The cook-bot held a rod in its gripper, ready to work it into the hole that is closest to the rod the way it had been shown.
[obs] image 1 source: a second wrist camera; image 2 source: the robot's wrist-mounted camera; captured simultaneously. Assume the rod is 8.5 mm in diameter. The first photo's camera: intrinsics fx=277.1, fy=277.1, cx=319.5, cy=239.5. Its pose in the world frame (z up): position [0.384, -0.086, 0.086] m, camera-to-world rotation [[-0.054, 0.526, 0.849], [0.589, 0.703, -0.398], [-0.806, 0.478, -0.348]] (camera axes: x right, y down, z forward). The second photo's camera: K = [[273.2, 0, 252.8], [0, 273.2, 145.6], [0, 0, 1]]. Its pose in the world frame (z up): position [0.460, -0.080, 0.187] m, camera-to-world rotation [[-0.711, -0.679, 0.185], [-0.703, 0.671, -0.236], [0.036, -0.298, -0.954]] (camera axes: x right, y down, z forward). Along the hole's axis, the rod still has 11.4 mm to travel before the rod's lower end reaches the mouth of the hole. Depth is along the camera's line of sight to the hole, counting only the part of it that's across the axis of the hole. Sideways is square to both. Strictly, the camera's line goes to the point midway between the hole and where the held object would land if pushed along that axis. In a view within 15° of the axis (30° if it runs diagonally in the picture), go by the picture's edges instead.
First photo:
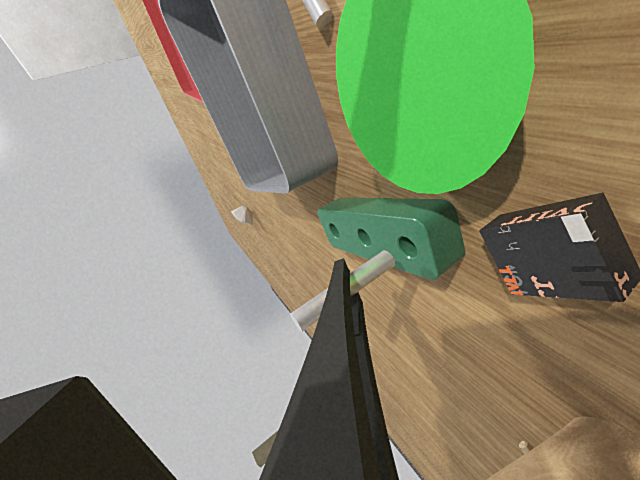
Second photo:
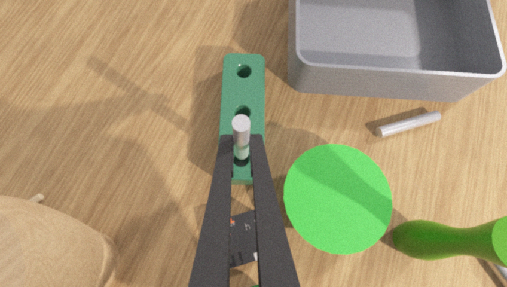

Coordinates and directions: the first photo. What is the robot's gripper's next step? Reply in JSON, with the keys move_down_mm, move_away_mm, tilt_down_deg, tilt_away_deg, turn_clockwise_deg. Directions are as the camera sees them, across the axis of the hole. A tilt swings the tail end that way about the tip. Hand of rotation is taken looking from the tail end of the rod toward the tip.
{"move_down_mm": 0.9, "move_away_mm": -0.2, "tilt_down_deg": 0, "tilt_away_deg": 0, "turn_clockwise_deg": 0}
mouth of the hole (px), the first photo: (406, 247)
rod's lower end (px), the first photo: (388, 258)
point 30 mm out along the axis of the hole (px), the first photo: (358, 281)
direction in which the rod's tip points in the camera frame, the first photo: [0.81, -0.48, 0.35]
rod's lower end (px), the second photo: (241, 153)
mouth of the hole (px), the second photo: (240, 158)
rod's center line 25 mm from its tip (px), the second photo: (241, 140)
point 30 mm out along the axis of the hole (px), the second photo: (240, 145)
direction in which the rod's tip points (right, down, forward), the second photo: [-0.04, 0.30, 0.95]
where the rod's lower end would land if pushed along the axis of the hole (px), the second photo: (241, 157)
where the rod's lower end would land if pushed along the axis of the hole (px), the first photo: (405, 246)
